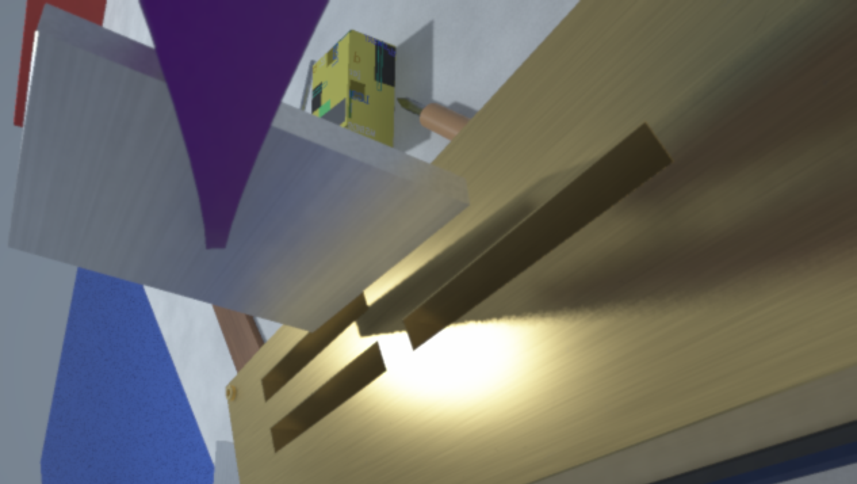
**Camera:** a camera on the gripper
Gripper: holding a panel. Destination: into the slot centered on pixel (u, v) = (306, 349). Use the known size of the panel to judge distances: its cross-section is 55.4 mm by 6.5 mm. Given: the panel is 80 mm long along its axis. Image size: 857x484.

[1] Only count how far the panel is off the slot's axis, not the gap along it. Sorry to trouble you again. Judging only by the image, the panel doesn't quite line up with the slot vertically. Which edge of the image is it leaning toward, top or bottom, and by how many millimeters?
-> Top, 23 mm
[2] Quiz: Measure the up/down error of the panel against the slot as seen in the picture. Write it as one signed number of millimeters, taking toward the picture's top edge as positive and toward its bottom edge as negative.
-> +23 mm
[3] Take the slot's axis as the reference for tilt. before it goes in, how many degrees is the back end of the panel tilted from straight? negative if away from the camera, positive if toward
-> -6°
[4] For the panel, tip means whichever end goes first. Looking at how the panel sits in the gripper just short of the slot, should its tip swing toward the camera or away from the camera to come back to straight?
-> Its tip should swing 6° away from the camera.
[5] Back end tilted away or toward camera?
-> away
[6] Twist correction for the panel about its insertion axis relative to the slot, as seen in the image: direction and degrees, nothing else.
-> counterclockwise 6°
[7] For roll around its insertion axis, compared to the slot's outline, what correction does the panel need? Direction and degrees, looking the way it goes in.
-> Counterclockwise 6°
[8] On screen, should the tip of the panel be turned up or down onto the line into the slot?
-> up
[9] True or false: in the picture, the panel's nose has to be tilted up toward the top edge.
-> True
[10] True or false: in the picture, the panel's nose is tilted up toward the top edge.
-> False
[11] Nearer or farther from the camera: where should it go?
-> farther
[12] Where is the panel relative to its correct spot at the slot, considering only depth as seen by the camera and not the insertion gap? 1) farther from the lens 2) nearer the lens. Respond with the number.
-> 2
